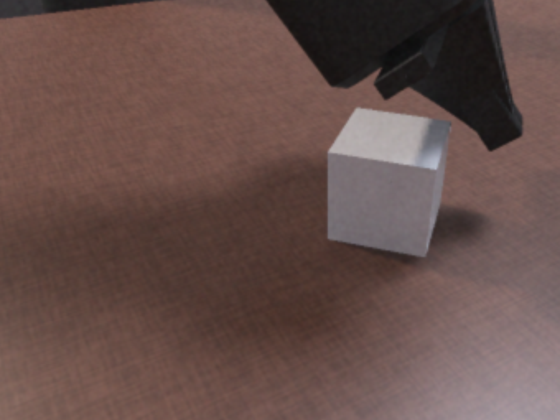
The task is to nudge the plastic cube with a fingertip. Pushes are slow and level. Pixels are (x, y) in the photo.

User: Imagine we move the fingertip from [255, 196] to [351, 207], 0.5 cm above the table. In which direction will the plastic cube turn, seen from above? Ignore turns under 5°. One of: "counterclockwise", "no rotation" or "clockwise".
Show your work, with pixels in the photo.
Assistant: In the photo, it goes mostly right.
The center of mass is at [389, 180]. Projected to the push's height, it's at [387, 209].
The push's line passes through the center of mass.
Pushing right, through the center of mass, slides it with almost no turn.
Answer: no rotation
